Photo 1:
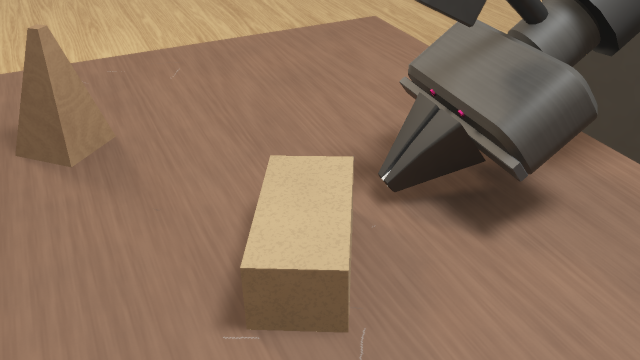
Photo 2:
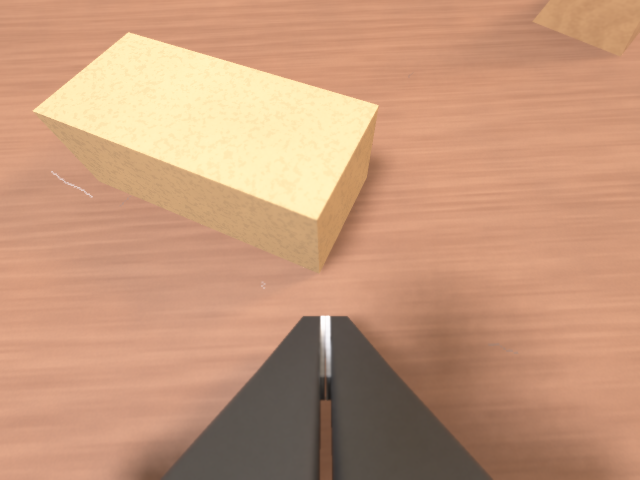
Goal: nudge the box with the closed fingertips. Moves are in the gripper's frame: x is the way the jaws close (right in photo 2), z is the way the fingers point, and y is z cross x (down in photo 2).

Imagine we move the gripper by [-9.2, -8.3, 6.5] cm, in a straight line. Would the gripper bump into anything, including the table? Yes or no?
Yes

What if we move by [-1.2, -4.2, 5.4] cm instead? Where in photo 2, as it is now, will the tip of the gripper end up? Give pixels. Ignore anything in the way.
[293, 152]

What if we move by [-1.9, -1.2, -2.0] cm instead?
[248, 346]
